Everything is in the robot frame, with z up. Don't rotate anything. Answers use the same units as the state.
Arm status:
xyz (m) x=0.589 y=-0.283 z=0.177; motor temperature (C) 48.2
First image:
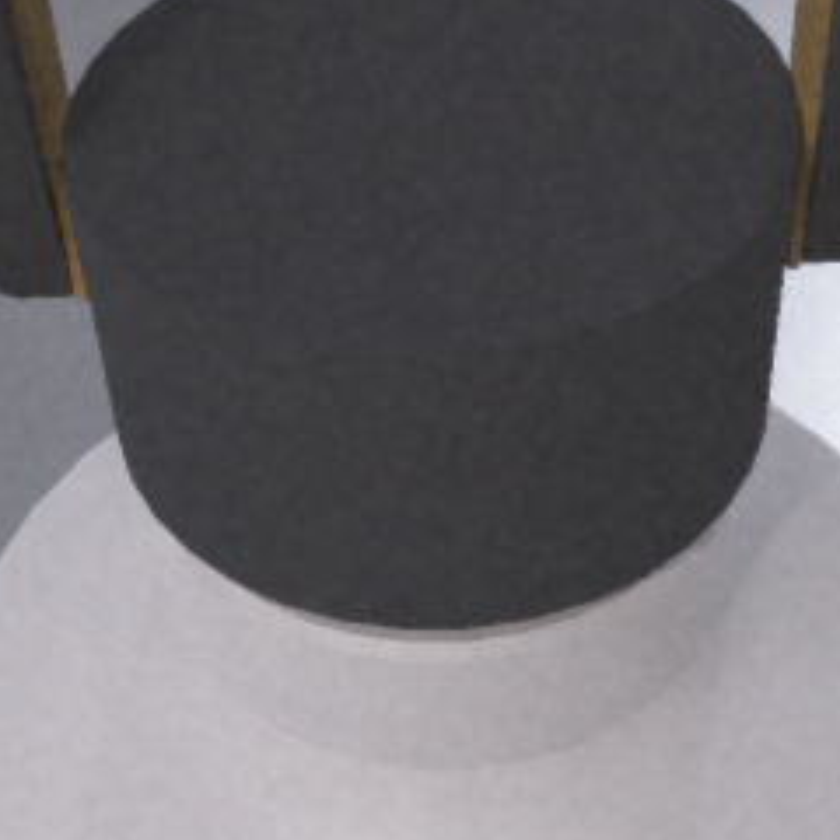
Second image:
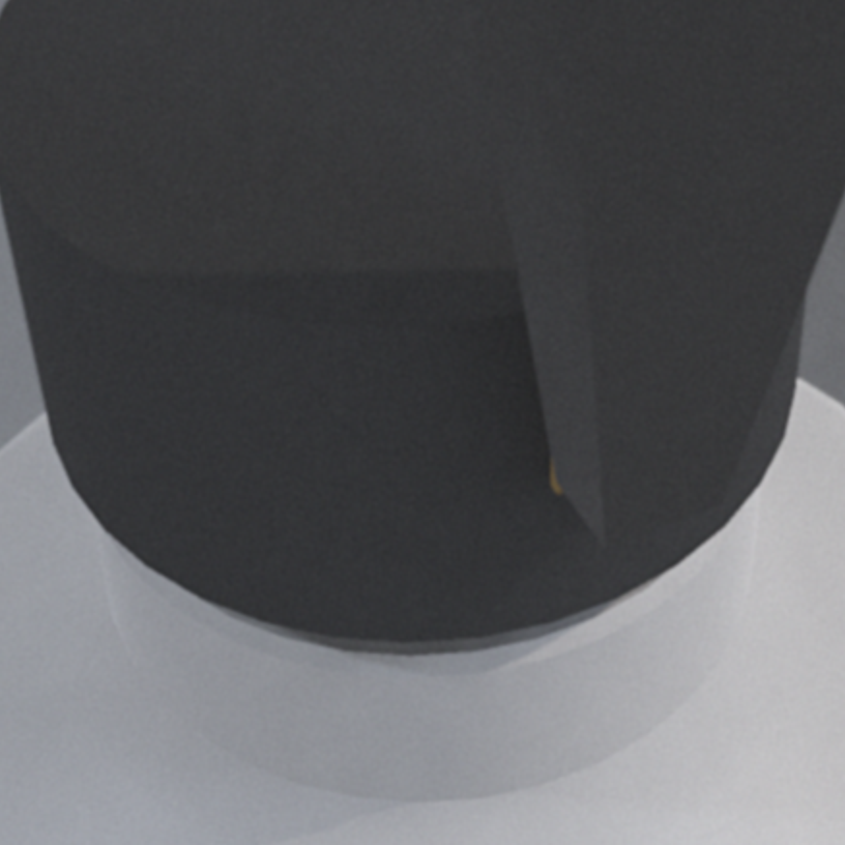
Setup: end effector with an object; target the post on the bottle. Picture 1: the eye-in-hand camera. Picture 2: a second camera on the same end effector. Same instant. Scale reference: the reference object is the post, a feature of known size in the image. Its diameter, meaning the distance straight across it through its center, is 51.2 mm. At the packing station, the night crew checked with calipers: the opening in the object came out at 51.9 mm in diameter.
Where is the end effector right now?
x=0.589 y=-0.283 z=0.177
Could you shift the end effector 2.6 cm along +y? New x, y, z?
x=0.589 y=-0.257 z=0.177
